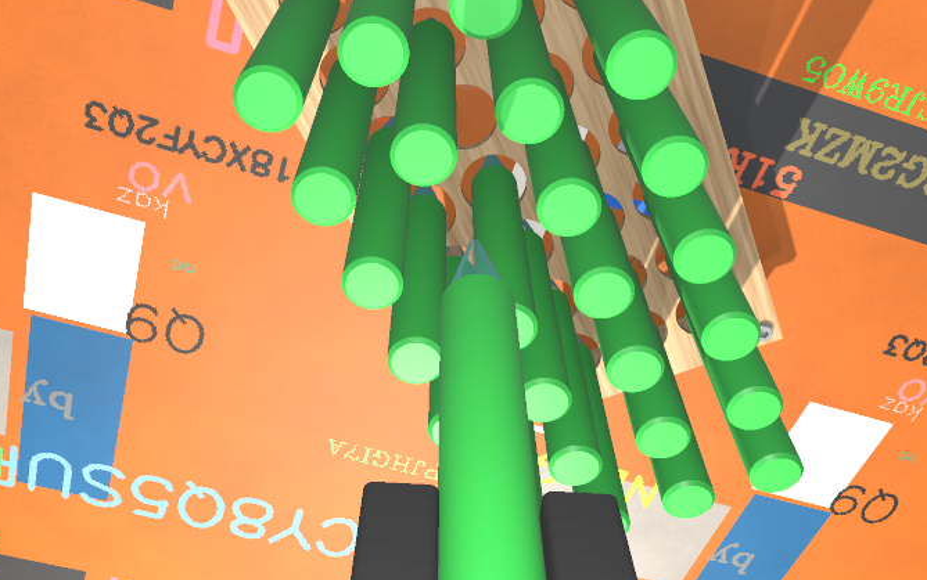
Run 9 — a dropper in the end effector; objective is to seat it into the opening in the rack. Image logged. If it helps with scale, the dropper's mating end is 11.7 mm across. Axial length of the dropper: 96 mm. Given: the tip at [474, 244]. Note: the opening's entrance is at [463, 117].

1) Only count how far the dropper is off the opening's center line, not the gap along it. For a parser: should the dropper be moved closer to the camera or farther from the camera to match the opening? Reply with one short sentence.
It should be moved farther from the camera.

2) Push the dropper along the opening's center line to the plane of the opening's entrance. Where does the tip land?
[467, 99]

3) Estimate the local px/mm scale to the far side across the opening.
3.5

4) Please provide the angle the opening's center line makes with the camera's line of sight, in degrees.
20.9°

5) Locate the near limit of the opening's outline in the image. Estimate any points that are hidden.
[461, 84]

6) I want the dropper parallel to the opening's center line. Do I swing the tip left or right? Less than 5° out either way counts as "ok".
ok

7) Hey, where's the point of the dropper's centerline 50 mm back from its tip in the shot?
[482, 404]

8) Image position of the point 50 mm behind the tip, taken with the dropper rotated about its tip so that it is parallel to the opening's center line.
[482, 404]

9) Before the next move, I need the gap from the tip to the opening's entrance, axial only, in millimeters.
82.1 mm
